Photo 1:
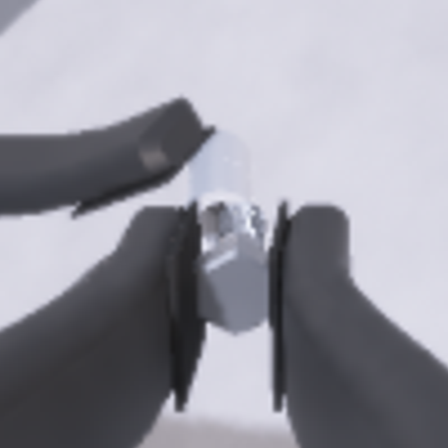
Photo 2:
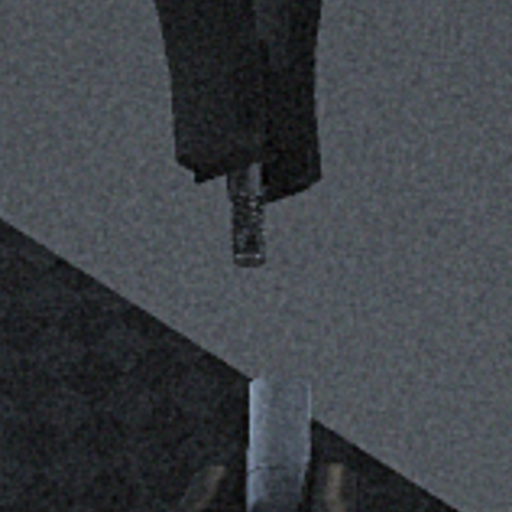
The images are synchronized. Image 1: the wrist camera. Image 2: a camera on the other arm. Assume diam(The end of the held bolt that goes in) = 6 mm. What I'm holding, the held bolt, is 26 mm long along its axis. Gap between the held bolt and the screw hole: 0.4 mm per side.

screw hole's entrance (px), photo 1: (220, 224)
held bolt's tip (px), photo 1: (243, 222)
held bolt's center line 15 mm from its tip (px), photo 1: (239, 262)
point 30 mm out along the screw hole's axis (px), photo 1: (221, 302)
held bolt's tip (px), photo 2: (249, 262)
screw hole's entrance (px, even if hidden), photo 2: (280, 385)
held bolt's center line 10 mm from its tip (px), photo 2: (247, 209)
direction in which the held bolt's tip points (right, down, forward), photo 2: [0.03, 0.99, -0.17]
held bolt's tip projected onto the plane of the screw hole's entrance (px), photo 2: (246, 398)
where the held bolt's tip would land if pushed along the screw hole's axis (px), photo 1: (240, 163)
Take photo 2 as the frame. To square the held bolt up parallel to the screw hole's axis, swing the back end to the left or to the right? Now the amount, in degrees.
right, 2°
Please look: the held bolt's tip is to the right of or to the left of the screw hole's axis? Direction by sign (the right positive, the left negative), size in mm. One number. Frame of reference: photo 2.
-6
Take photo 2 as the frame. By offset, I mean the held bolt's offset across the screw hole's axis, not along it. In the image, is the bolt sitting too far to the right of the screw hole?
No
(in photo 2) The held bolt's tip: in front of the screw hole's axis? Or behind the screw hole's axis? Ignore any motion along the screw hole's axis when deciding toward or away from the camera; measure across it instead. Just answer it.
behind
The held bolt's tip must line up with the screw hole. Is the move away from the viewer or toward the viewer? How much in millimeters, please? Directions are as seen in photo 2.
toward, 8 mm
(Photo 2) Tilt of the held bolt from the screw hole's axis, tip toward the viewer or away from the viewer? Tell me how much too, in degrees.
away, 2°
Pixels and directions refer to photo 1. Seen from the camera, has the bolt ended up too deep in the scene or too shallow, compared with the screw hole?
Too shallow
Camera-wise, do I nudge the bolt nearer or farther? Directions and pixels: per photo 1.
farther
